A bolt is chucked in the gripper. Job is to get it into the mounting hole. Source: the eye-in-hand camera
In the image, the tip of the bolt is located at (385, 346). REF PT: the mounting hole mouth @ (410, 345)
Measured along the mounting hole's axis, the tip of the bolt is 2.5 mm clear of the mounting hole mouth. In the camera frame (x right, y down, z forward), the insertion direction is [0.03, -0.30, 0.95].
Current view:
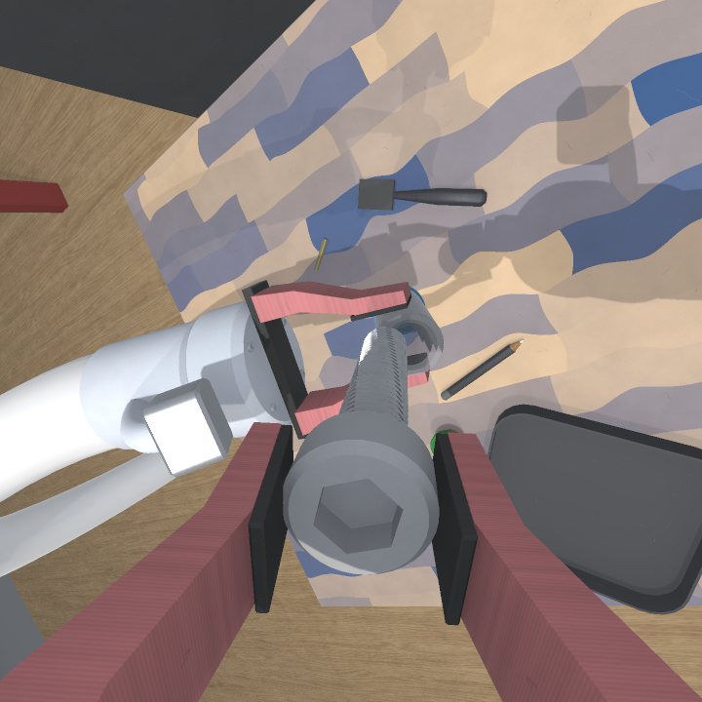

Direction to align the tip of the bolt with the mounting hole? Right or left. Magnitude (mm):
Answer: Right, 11.1 mm

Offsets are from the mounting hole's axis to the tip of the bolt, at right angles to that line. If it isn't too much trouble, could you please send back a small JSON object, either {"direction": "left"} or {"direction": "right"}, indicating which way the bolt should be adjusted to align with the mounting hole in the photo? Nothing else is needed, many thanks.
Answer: {"direction": "right"}
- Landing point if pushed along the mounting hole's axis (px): (385, 345)
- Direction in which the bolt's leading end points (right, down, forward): [0.12, -0.29, 0.95]
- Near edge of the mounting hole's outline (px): (405, 324)

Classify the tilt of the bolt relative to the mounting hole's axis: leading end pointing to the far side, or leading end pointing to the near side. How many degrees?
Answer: Far side, 2°

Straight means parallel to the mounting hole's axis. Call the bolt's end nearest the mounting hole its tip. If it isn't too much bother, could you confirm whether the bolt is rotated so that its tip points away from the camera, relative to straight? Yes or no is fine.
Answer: Yes
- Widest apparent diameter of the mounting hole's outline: 45 px
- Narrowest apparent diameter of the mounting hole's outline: 42 px
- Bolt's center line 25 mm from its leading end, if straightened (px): (387, 365)
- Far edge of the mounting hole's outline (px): (415, 365)

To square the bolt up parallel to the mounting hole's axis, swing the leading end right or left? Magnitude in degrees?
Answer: Left, 5°

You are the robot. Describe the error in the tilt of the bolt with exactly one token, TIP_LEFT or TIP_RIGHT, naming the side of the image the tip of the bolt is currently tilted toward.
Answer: TIP_RIGHT
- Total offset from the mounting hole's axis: 11.5 mm
